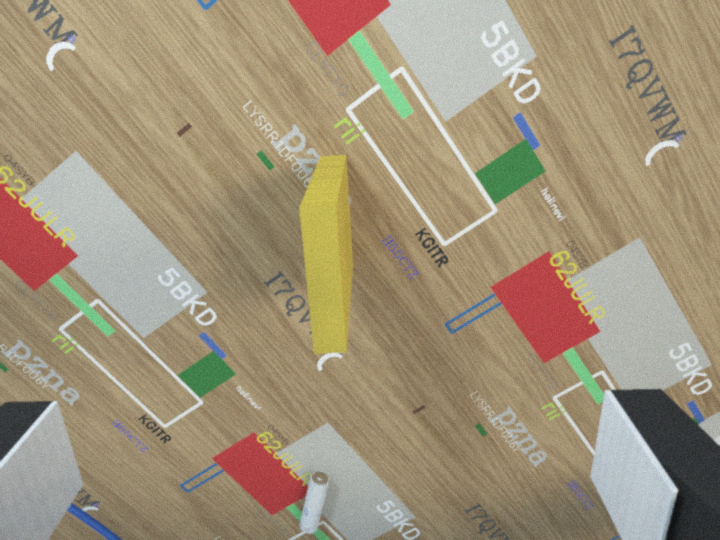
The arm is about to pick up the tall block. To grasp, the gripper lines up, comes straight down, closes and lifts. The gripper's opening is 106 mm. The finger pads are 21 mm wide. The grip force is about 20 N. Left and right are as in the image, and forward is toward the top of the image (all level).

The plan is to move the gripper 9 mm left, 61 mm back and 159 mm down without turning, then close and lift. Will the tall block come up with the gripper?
Yes
